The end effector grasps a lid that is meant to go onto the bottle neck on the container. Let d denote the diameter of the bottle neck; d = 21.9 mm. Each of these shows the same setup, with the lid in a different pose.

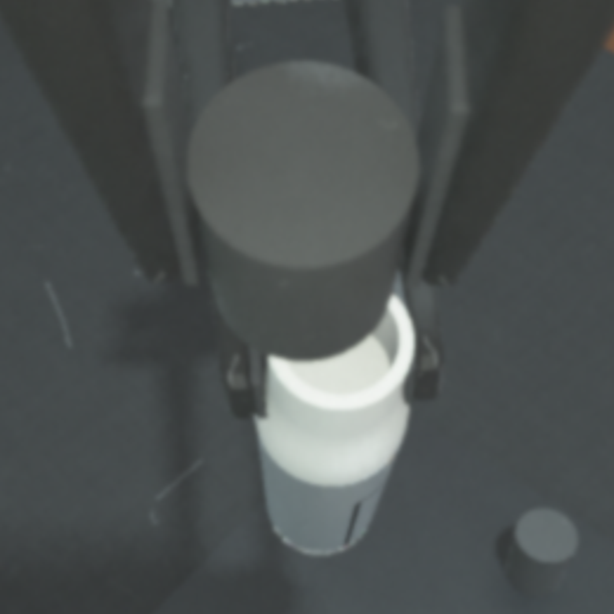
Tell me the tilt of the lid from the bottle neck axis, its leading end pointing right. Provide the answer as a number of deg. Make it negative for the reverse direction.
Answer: 0
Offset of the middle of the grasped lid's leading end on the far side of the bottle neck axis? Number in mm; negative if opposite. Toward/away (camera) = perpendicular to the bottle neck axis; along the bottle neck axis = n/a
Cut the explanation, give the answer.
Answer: 4
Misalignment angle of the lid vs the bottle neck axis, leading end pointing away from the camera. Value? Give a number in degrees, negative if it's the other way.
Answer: 2

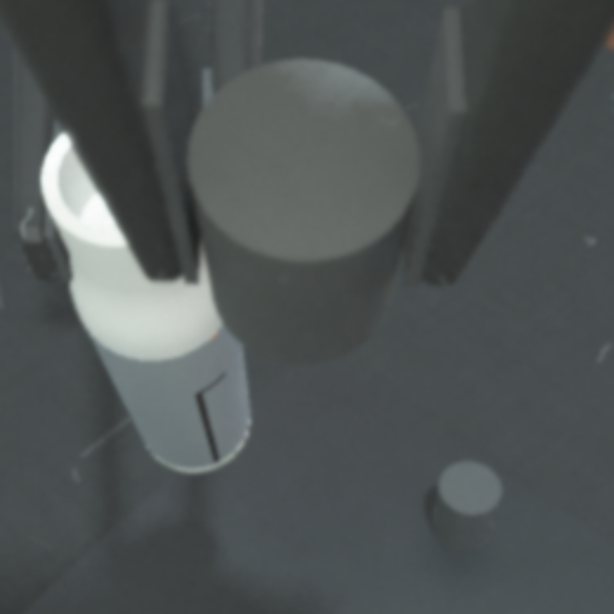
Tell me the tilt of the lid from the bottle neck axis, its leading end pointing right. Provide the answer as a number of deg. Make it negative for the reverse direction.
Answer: 0
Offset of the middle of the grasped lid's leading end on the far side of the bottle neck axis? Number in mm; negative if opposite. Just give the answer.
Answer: -20
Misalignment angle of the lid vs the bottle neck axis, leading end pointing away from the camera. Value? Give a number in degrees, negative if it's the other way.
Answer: 0

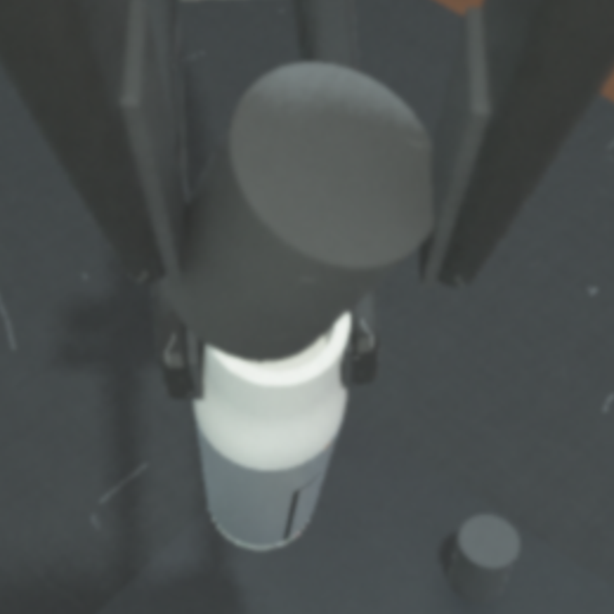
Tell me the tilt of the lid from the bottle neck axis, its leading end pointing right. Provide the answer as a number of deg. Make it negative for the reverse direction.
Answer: -17
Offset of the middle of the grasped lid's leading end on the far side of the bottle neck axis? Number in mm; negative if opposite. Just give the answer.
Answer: 0
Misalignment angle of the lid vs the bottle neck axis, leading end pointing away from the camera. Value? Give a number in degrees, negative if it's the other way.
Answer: 0

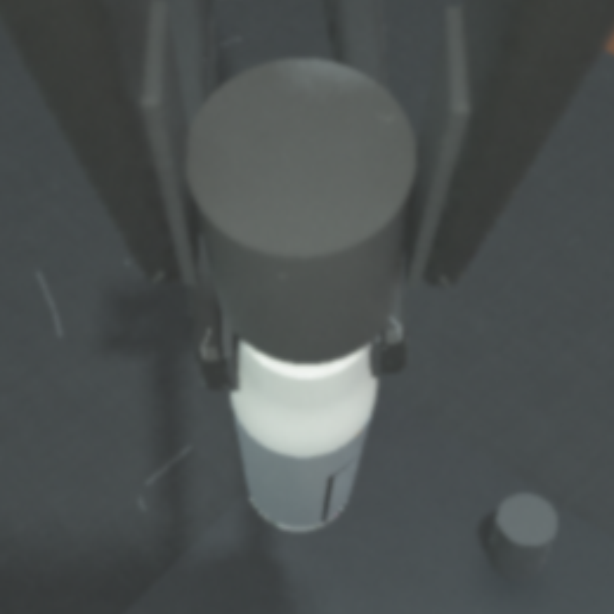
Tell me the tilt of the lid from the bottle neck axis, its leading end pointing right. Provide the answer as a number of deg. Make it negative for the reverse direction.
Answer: 2
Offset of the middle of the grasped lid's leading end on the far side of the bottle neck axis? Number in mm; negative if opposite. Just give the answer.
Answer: -4
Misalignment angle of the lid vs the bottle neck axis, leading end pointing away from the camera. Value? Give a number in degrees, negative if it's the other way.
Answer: -2

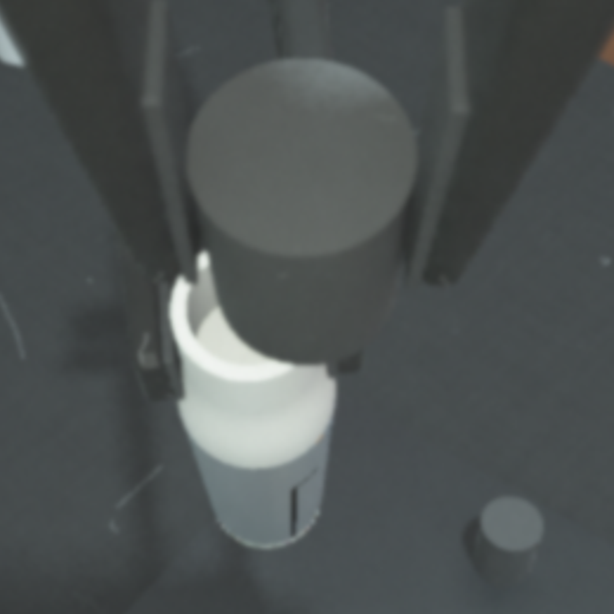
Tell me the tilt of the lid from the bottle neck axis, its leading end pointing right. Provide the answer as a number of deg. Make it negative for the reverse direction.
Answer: 2
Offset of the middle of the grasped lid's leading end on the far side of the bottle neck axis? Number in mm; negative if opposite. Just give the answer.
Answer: 1
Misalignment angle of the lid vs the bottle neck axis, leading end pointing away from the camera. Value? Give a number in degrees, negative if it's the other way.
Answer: -1

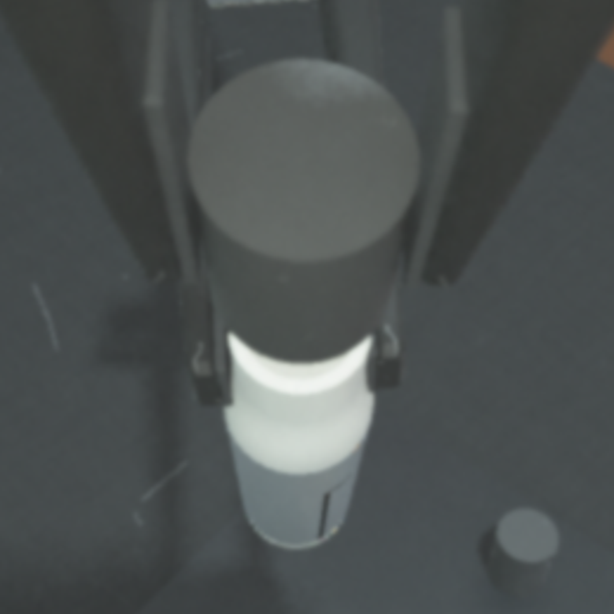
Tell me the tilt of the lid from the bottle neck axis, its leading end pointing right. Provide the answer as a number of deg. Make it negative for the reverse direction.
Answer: 0
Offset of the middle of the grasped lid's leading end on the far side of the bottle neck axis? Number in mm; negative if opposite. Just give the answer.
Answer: 0
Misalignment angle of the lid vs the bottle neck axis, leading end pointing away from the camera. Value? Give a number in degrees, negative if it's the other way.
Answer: 0

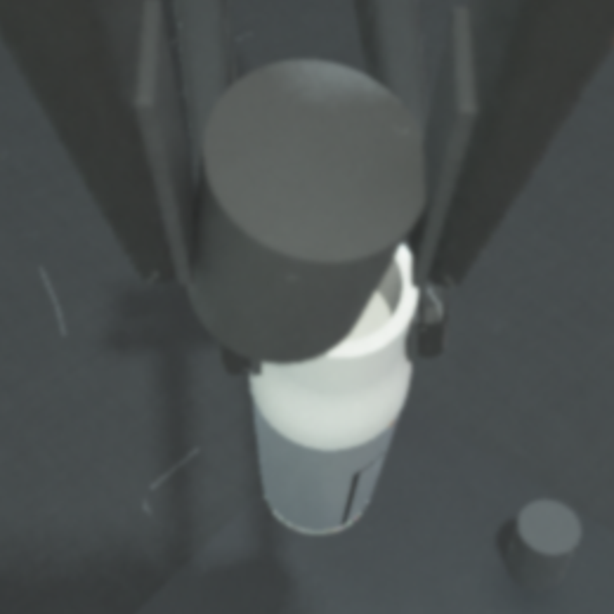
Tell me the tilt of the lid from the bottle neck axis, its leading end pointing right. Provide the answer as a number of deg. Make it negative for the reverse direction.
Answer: -9
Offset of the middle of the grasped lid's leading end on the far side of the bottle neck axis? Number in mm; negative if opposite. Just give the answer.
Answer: -1
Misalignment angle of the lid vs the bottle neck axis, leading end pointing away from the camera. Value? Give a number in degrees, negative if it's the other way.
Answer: -1

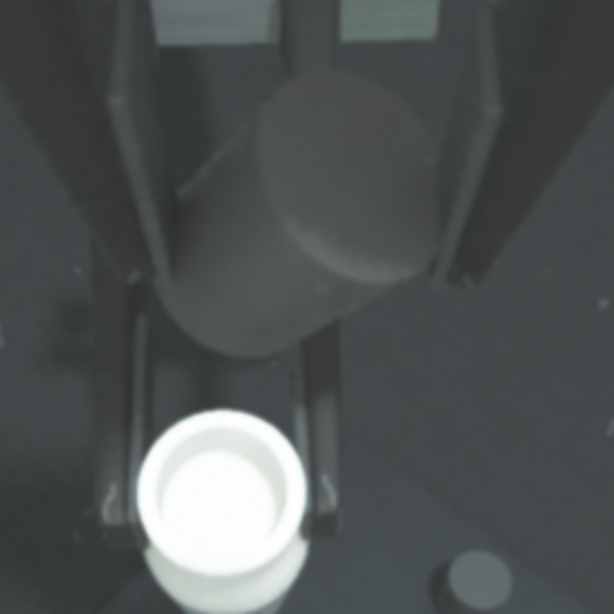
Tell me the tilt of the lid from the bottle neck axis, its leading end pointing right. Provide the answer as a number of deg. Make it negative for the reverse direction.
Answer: -25
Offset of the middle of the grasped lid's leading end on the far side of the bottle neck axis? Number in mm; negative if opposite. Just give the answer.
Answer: 29
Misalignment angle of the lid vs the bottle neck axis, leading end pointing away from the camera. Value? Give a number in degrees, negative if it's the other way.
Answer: 2
